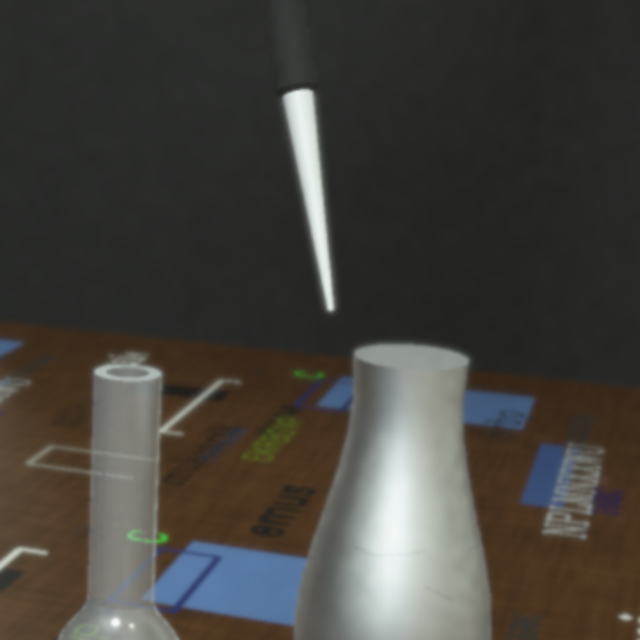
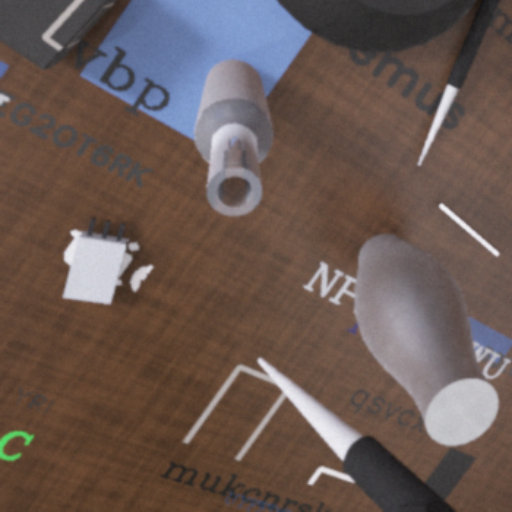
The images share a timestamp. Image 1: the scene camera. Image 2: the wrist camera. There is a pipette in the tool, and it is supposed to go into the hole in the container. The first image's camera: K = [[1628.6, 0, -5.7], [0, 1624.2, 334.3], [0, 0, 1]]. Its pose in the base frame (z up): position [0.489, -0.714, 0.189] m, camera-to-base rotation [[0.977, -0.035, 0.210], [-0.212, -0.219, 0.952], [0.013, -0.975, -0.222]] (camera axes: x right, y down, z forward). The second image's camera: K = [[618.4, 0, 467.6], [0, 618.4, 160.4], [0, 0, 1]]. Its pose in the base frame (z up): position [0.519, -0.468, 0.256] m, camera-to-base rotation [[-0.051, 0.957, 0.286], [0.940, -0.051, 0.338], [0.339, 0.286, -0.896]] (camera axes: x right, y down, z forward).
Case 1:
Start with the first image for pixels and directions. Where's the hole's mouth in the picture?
(127, 372)
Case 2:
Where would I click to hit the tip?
(330, 310)
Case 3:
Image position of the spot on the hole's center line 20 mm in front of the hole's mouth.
(131, 250)
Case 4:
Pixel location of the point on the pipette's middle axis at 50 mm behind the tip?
(287, 26)
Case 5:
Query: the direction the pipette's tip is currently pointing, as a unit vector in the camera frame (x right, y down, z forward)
[0.12, 0.98, -0.16]
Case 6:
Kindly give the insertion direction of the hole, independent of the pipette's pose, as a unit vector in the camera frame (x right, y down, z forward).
[-0.01, 0.98, 0.22]
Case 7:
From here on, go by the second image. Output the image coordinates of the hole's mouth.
(234, 191)
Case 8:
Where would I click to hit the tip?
(260, 360)
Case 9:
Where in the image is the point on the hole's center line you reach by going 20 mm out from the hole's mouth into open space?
(234, 228)
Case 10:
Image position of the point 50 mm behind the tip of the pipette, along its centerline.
(400, 493)
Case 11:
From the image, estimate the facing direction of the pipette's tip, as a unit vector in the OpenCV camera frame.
[-0.68, -0.20, 0.70]
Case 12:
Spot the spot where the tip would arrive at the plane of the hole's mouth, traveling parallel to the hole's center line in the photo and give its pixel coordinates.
(258, 338)
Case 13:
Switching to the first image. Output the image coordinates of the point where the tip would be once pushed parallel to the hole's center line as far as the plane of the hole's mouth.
(327, 359)
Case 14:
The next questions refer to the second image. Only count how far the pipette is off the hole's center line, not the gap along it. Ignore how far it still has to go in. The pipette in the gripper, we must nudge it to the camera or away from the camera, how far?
To the camera, 35.9 mm.
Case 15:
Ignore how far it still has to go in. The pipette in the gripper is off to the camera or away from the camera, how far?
Away from the camera, 35.9 mm.
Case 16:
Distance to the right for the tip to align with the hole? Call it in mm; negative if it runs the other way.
-3.7
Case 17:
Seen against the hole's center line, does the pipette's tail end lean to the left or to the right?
right
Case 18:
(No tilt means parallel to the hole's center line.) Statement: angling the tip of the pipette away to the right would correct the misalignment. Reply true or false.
true
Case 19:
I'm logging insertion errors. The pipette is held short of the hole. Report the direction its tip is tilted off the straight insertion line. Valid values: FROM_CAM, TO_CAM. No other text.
FROM_CAM
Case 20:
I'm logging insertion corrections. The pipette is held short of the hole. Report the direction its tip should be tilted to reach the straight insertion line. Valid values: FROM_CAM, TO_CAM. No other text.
TO_CAM
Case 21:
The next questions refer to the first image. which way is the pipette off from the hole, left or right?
right
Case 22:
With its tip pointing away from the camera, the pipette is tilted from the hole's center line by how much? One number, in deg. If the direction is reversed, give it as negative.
-21
